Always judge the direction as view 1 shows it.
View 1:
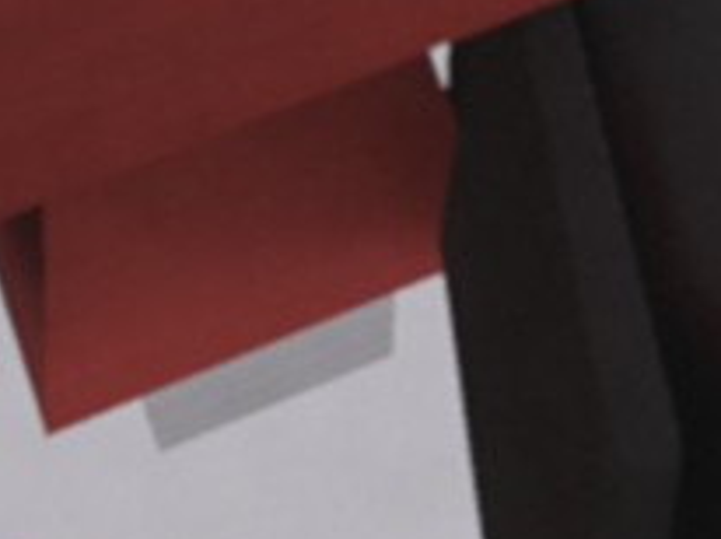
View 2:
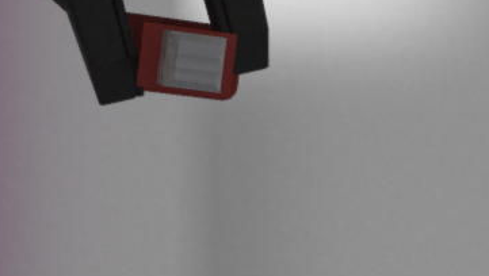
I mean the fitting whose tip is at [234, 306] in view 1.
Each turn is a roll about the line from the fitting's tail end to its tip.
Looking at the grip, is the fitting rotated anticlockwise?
Yes
